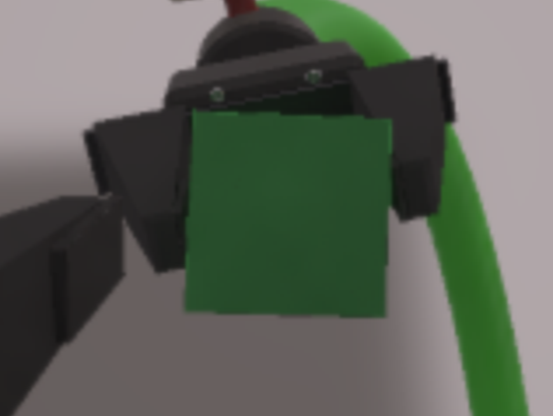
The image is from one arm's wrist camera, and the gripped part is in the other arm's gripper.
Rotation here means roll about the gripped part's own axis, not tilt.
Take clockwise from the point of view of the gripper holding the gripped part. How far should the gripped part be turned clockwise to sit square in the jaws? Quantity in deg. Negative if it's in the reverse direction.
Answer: +14
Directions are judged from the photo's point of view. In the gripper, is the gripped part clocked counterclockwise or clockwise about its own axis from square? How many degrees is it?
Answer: clockwise, 14 degrees
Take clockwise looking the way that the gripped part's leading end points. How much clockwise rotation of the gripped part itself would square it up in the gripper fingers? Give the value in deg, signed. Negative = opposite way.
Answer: +14
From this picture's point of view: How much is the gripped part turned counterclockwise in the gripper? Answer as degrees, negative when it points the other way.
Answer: -14
